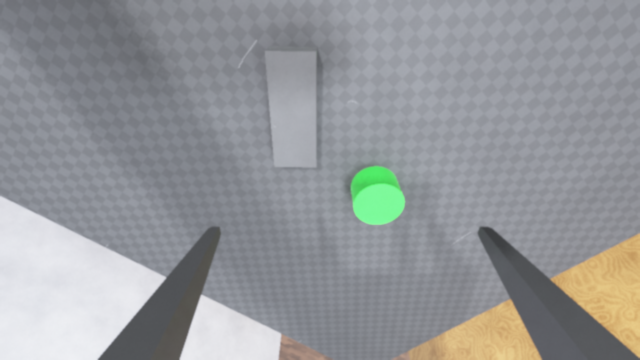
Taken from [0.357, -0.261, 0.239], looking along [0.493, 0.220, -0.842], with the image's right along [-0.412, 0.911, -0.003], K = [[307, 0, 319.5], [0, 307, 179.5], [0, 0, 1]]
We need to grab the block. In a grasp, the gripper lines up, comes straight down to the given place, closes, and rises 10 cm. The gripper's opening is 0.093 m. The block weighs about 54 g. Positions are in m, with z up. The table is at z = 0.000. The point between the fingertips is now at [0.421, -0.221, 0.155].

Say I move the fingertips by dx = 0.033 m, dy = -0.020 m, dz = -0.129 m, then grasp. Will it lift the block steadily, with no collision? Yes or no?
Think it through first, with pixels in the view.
Open fingertips: [230, 135] and [354, 135]
Their height above the table: 0.026 m
Way in: clear.
Between the pads: nothing. They close 0.006 m short of it.
Answer: No

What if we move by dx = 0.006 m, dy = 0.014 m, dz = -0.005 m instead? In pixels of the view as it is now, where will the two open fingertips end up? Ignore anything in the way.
[254, 242] and [490, 242]

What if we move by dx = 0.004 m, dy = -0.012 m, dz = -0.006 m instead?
[189, 217] and [438, 217]

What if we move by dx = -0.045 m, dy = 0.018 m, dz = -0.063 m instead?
[317, 85] and [514, 85]

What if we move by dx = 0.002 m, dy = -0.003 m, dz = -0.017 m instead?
[223, 201] and [451, 201]

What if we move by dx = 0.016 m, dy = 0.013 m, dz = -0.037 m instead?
[258, 209] and [445, 209]

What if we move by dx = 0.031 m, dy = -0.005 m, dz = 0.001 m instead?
[189, 279] and [419, 279]
